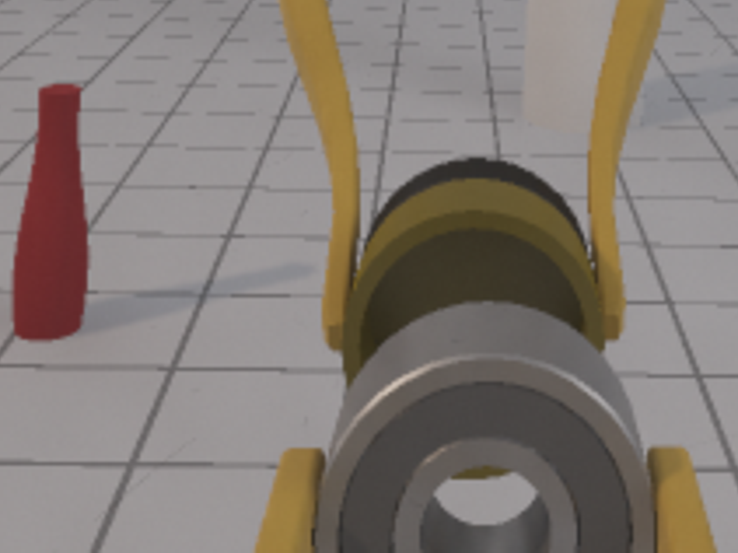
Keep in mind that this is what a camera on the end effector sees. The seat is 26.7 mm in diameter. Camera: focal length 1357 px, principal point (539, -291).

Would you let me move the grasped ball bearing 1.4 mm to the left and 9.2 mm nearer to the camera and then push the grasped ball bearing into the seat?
Not yet. That move goes the wrong way. Tilt the grasped ball bearing's rear end 2.6 degrees further from the camera, pivoting on its leading end. Move the grasped ball bearing 1.4 mm to the left and 9.2 mm further from the camera. Then push it straight in.
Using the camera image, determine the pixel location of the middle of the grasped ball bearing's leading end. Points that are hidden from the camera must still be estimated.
(486, 463)
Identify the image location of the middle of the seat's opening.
(473, 344)
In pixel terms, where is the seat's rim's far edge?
(471, 461)
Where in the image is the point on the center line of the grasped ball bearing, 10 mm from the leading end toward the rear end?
(485, 522)
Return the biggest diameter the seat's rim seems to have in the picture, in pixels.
234 px
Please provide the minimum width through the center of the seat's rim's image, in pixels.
225 px
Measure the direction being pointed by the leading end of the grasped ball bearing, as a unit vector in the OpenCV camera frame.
[-0.04, 0.10, 0.99]
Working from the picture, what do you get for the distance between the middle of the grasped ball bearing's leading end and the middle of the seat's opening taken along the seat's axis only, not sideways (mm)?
46.9 mm
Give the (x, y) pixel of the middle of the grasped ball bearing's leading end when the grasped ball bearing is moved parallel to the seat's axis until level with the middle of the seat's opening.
(487, 263)
